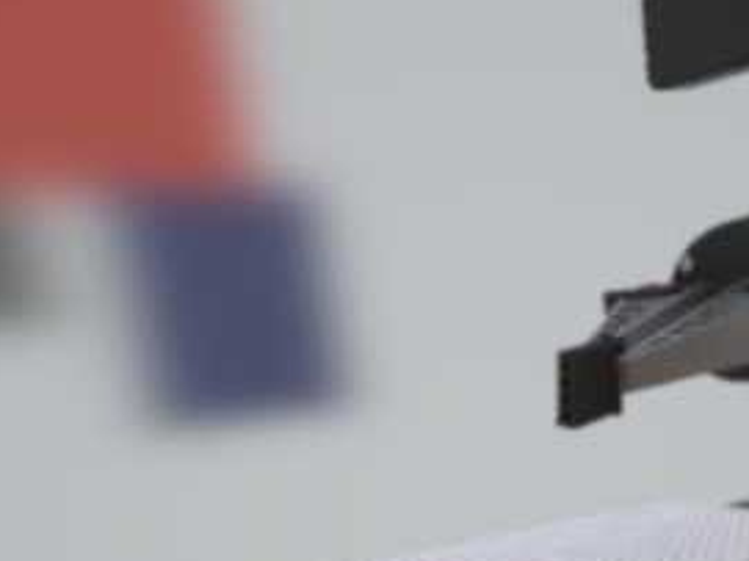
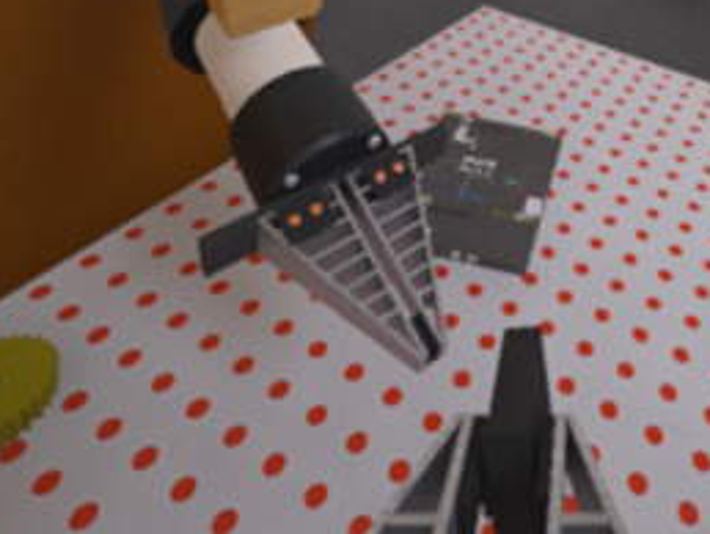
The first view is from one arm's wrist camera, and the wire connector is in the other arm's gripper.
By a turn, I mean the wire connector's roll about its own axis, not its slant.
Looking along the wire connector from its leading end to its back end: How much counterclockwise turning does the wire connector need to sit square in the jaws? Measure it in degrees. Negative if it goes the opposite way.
6

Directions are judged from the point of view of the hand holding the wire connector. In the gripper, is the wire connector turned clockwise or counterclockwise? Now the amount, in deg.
counterclockwise, 6°

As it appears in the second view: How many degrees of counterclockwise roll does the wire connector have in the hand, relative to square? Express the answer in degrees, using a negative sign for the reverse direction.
6

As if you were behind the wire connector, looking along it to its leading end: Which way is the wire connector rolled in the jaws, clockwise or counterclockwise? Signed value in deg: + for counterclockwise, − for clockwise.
6
